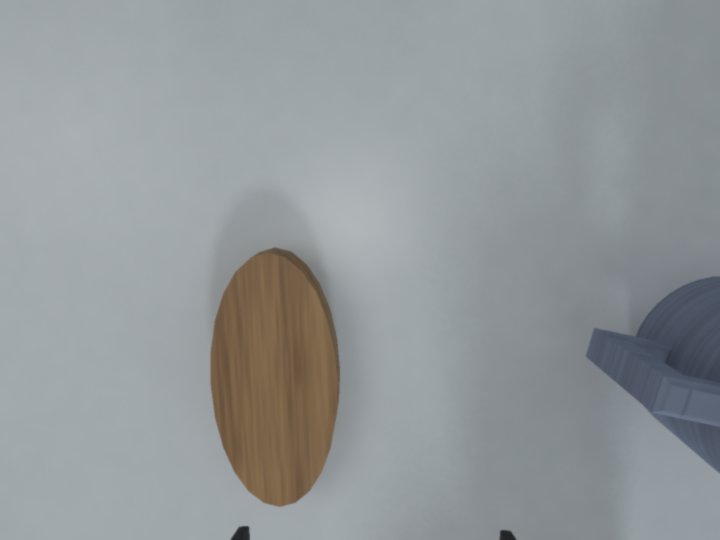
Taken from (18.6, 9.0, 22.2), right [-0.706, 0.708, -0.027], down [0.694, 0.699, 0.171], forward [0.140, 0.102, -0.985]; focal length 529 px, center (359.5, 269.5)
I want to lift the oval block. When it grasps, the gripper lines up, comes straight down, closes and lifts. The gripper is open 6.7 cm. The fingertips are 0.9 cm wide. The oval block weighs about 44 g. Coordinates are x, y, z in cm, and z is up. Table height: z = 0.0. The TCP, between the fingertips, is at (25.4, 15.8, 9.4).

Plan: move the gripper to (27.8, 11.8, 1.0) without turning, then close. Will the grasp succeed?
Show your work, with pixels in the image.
Open fingertips: (189, 380) and (346, 381)
Their height above the table: 1.0 cm
Way in: clear.
The fingers overlap it by 0.7 cm from their tips.
Width at the pads: 5.1 cm
Once gripped, the pads press on it head-on.
Weight: about 44 g
Center of mass: (277, 378), 0.1 cm horizontally from the middle of where it's gripped
The pads can hold that.
Answer: Yes.

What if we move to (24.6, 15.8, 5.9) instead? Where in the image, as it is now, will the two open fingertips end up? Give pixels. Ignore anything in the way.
(290, 453) and (493, 456)

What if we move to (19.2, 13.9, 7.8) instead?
(363, 318) and (606, 319)

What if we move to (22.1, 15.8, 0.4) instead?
(350, 349) and (507, 350)

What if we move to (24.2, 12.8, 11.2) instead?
(171, 474) and (467, 478)

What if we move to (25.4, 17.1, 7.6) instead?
(294, 527) and (515, 530)

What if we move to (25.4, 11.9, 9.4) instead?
(143, 443) and (398, 446)
